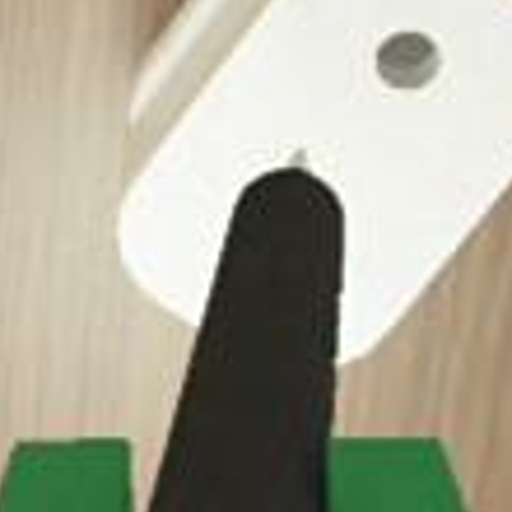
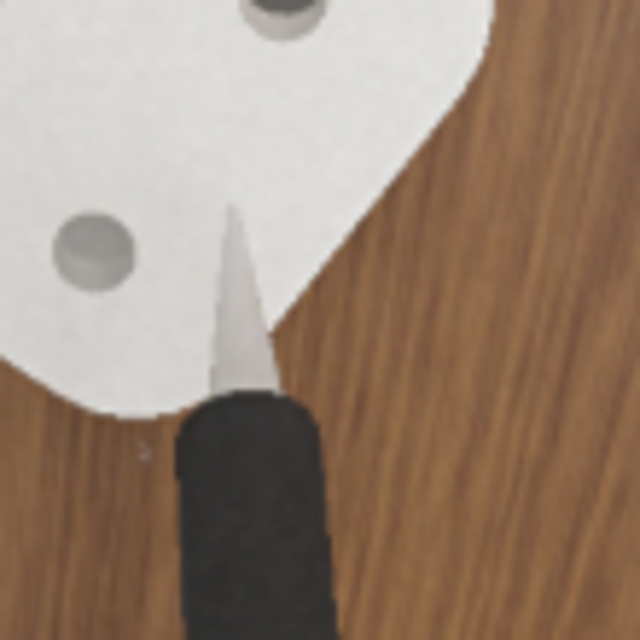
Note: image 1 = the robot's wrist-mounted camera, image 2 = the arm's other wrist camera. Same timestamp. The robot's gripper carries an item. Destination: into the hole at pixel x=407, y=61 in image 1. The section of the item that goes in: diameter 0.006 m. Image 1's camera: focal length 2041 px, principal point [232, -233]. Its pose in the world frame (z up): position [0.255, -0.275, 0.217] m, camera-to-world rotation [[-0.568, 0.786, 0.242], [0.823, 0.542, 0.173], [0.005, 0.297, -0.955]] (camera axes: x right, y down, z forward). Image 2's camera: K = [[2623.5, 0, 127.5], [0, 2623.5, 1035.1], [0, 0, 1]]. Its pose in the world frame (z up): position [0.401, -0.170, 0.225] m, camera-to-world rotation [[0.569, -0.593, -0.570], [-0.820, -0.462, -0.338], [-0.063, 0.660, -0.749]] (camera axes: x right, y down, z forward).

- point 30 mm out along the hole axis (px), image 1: [437, 211]
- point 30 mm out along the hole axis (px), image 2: [63, 438]
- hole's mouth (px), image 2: [94, 252]
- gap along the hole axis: 6.6 mm
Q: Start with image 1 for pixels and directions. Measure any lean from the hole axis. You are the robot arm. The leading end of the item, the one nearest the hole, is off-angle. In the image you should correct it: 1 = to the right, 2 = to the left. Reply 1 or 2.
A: 2
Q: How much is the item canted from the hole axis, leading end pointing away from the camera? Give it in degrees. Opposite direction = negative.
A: 14.3
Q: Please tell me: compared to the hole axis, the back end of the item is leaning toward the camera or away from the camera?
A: toward
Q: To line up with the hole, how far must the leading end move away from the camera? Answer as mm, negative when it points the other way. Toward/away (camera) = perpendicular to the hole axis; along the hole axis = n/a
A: -5.1
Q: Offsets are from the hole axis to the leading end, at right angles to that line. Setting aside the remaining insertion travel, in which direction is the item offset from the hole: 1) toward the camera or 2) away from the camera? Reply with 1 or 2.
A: 2
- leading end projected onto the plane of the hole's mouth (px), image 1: [298, 121]
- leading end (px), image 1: [300, 152]
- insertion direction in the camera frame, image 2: [0.06, -0.66, 0.75]
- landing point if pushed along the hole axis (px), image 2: [235, 174]
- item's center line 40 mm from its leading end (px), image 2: [258, 597]
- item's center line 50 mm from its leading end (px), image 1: [271, 319]
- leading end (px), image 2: [232, 211]
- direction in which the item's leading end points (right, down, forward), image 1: [0.08, -0.06, 1.00]
